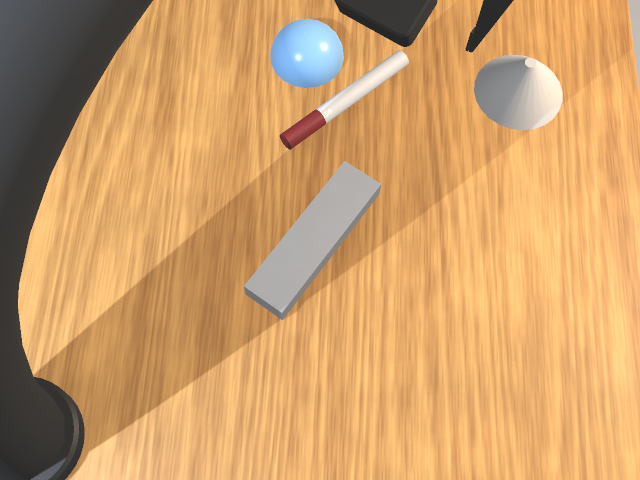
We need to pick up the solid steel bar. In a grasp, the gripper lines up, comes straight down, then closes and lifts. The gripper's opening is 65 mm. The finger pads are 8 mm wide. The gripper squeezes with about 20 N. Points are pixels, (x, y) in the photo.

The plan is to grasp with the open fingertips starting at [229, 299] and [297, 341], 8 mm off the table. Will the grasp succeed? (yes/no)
no
